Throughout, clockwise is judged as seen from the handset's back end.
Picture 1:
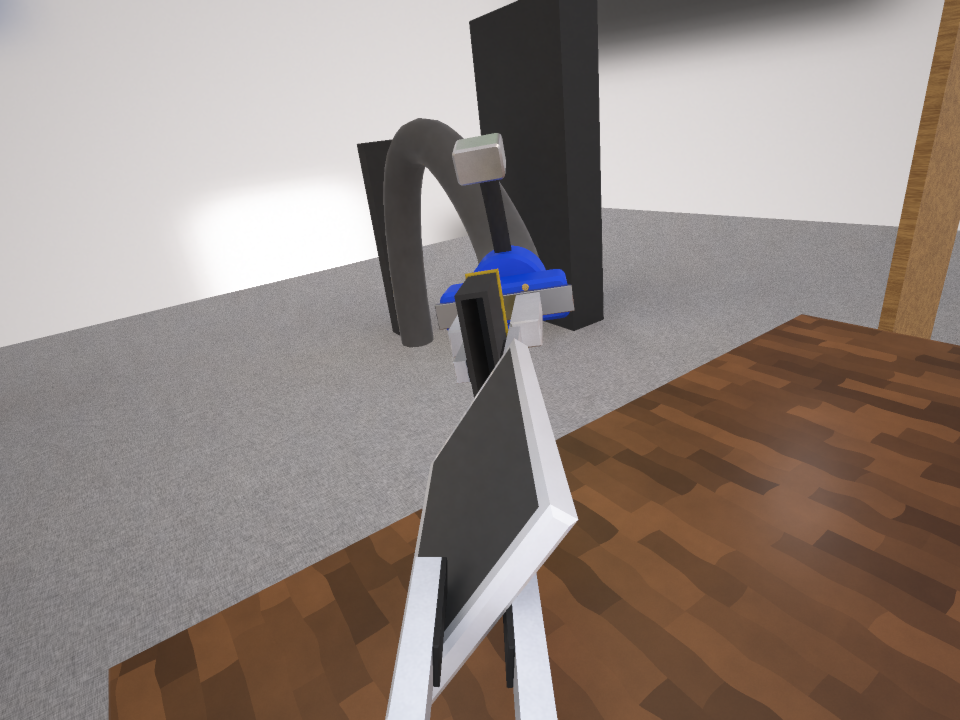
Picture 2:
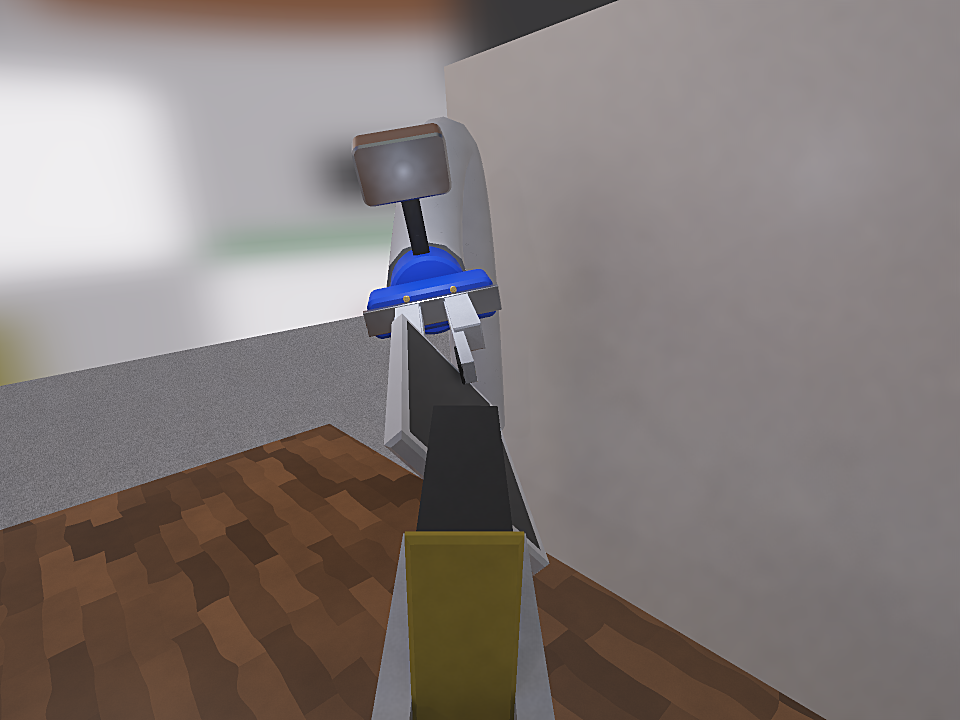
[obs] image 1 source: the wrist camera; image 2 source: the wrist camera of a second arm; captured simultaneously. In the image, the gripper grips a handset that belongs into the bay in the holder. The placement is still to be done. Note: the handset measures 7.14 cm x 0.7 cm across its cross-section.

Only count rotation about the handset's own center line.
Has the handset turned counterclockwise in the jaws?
No
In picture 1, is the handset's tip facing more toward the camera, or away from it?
Away
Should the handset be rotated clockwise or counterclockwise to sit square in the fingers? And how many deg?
Counterclockwise, 31°
